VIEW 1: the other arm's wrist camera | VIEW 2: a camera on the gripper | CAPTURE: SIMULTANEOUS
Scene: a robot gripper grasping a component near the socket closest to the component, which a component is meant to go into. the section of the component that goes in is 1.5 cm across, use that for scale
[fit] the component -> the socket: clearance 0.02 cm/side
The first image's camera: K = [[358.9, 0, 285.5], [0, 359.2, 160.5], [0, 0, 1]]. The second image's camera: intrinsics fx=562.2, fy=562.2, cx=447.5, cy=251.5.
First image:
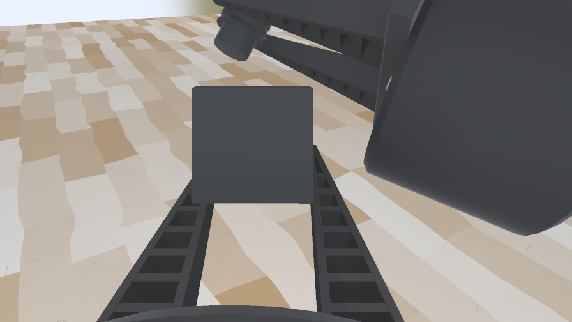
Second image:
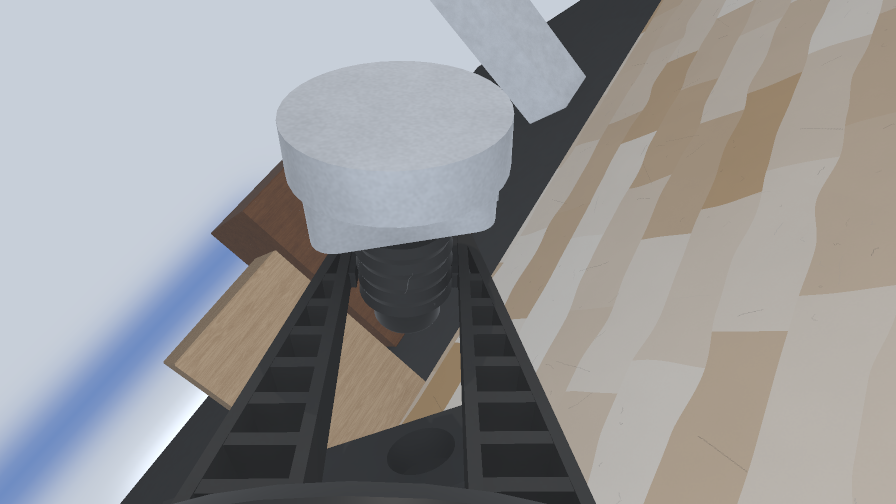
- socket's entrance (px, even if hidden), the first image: (264, 116)
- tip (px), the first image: (230, 51)
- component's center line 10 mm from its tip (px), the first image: (241, 30)
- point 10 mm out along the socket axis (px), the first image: (264, 90)
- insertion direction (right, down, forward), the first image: [0.00, 1.00, 0.01]
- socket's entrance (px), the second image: (420, 450)
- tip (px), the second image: (407, 309)
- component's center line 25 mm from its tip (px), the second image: (402, 223)
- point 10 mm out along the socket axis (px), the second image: (409, 411)
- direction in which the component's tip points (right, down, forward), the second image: [-0.01, 0.76, 0.65]
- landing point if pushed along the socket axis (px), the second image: (434, 408)
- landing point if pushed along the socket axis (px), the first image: (230, 117)
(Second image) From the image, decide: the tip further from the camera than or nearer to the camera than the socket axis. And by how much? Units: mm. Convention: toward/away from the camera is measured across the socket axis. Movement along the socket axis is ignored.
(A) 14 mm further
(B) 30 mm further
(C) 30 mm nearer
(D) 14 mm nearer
A
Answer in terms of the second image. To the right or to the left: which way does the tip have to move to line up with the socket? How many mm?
left, 6 mm
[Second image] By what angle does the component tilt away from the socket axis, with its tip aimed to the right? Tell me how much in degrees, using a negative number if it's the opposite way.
-8
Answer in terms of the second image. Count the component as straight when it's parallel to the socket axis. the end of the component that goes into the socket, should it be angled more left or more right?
right
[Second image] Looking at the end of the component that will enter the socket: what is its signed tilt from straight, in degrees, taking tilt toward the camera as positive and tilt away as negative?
-25°
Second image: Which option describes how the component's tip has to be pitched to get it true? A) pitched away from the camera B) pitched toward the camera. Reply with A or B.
B
